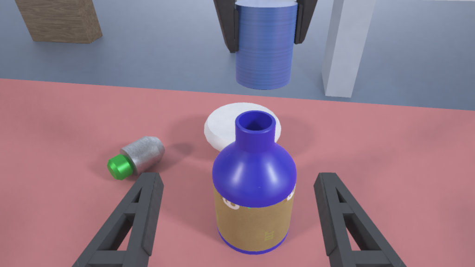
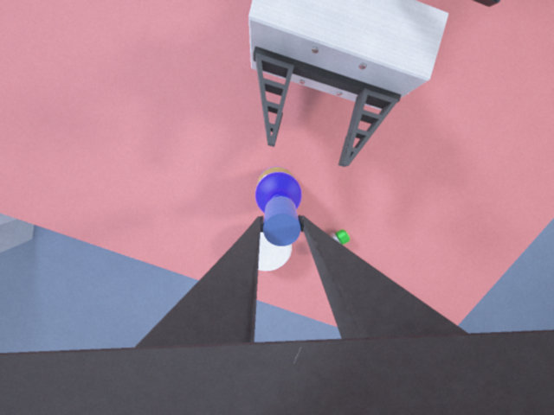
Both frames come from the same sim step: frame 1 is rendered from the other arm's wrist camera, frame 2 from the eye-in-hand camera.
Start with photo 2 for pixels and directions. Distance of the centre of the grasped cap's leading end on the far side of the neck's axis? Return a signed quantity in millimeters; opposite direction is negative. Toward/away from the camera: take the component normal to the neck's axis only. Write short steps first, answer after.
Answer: Photo 2: leading end at (280, 210), neck at (280, 205)
Photo 1: leading end at (262, 79), neck at (255, 120)
Let g be the gap along the axis, d the offset away from photo 2's camera, and s the offset to the right in photo 2
s ≈ -0.9 mm
In photo 2 it looks 3.7 mm out along the axis: 0.31 g + 0.95 d + 0.01 s = 3.7
In photo 1 it looks 18.1 mm out along the axis: 0.82 g + 0.49 d - 0.28 s = 18.1
Solving: g = 24.1 mm, d = -4.0 mm
=> -4.0
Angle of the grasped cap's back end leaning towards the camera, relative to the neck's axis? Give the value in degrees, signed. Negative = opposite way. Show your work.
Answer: If it were straight, the grasped cap would be seen about 19° from end-on
It's seen about 24° from end-on
Its back end leans 24 - 19 = 5° farther from the camera, so its leading end points closer to the camera
=> -5
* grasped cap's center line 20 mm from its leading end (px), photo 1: (264, 31)
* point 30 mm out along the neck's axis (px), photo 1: (256, 63)
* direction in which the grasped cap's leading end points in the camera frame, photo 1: [0.00, 0.85, 0.53]
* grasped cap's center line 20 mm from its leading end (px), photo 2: (281, 222)
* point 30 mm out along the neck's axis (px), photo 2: (283, 218)
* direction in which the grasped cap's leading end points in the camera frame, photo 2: [-0.01, -0.39, 0.92]
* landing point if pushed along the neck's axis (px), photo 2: (278, 201)
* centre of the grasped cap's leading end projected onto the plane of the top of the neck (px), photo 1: (260, 124)
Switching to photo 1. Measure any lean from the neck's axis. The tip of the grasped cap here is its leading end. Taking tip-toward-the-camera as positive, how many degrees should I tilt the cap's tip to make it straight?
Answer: -5 degrees
